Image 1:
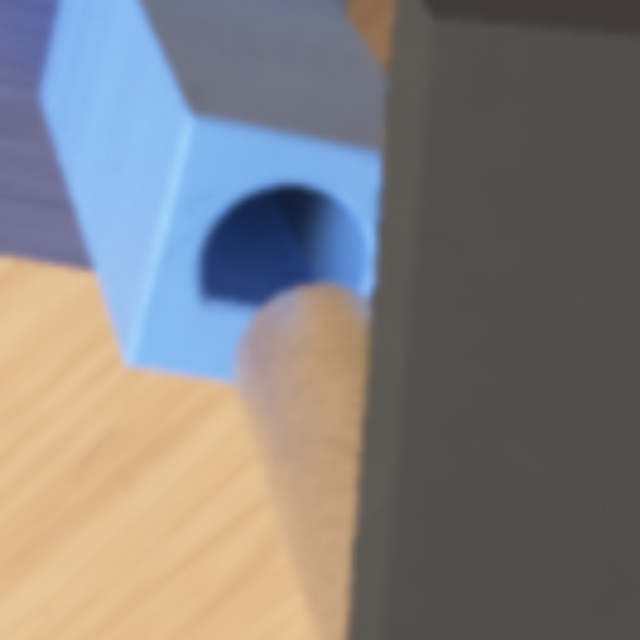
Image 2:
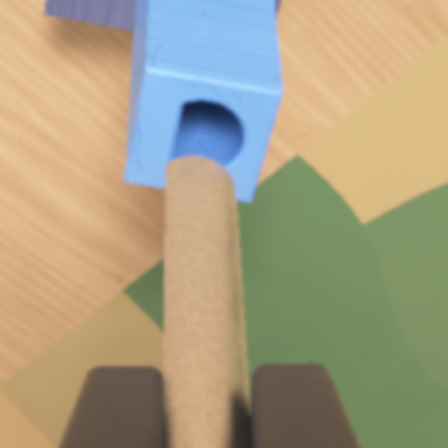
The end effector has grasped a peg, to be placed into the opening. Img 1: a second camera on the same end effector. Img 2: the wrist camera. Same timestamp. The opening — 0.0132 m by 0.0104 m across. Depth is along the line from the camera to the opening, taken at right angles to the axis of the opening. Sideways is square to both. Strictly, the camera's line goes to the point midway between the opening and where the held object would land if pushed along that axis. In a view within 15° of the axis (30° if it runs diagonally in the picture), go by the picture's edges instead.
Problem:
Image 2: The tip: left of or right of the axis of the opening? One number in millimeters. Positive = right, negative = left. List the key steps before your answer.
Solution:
Tip at [192, 193], opening at [201, 139]
Gap along the axis ≈ 14.2 mm
Pushed straight in, it lands at [192, 137]
Its miss has a component of 9.2 px left
Scale that way ≈ 6.56 px/mm
Offset = 9.2 / 6.56 = 1.4 mm
So: -1.4
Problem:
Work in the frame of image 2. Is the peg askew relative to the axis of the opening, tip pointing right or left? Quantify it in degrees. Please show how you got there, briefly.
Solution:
Tip at [192, 193]
30 mm back along its center line: [194, 330]
If it were straight, that would be at [192, 336]
The difference has a component of 2.0 px right
At about 7.94 px/mm, that's 2.0 / 7.94 = 0.3 mm
Its rear end leans asin(0.3 / 30) = 1° that way, so its tip points left
So: 1 degree left
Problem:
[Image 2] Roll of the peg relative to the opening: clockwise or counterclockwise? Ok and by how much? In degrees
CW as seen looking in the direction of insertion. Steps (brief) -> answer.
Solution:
Across its tip, its midline runs from [157, 194] to [226, 193]
Matched to the opening, that would run from [157, 188] to [225, 199]
So it's rolled about 12° counterclockwise
So: 12 degrees counterclockwise
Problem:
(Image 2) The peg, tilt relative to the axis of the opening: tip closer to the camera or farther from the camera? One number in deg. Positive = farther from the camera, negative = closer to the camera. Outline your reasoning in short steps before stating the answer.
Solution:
If it were straight, the peg would be seen about 36° from end-on
It's seen about 34° from end-on
Its rear end leans 36 - 34 = 2° closer to the camera, so its tip points farther from the camera
So: 2
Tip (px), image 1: [319, 365]
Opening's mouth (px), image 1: [287, 268]
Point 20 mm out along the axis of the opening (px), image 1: [342, 384]
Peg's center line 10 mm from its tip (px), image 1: [343, 428]
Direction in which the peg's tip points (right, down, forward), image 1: [-0.22, -0.51, 0.83]
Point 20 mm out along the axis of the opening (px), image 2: [202, 220]
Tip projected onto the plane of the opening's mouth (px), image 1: [281, 285]
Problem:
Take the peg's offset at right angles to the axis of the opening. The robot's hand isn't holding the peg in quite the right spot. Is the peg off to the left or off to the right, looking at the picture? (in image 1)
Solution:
It's off to the left.
